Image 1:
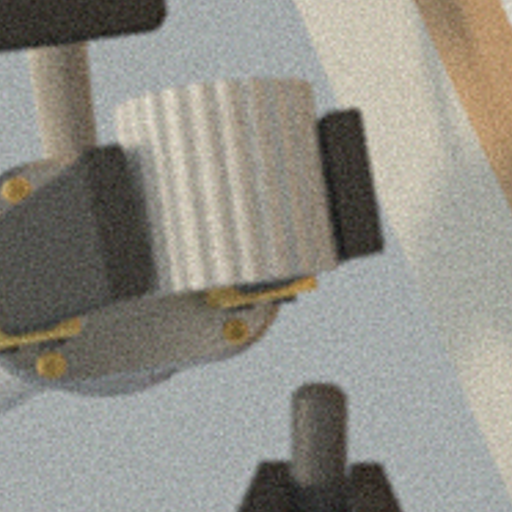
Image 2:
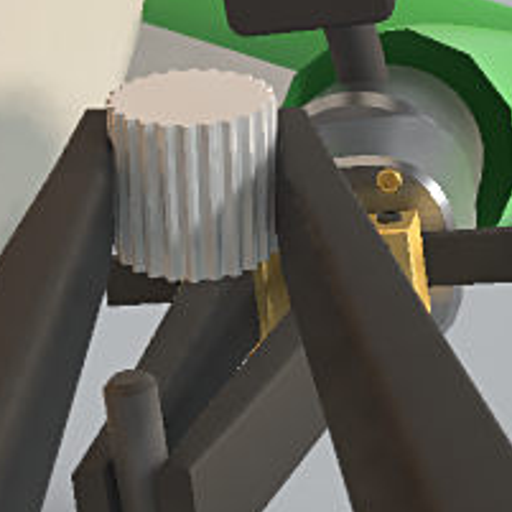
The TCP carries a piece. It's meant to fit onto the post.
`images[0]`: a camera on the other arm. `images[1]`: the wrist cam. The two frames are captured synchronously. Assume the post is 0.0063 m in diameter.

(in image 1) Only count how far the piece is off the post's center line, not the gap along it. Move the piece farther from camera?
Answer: Yes

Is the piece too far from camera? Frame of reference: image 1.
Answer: No

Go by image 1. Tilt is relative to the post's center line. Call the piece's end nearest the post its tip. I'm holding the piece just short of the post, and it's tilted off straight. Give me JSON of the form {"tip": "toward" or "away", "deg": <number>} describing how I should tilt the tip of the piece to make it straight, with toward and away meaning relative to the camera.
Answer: {"tip": "away", "deg": 7}

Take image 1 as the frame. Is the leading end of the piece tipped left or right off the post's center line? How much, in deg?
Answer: Right, 8°

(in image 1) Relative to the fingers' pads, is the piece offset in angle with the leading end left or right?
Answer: Left
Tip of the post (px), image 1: (318, 385)
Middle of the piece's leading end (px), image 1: (241, 283)
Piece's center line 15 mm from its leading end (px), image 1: (219, 134)
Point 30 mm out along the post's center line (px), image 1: (316, 105)
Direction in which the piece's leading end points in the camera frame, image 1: [0.14, 0.99, 0.06]
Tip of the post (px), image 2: (128, 376)
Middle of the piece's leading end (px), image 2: (196, 242)
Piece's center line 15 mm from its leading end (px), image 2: (191, 125)
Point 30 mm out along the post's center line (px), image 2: (88, 124)
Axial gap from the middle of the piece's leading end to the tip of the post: 12.4 mm
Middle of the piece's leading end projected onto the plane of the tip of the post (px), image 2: (211, 340)
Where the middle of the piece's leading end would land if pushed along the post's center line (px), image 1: (243, 403)

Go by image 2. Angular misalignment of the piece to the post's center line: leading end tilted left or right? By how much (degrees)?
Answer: Left, 5°

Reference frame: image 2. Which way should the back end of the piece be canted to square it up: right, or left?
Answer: It should be canted left.
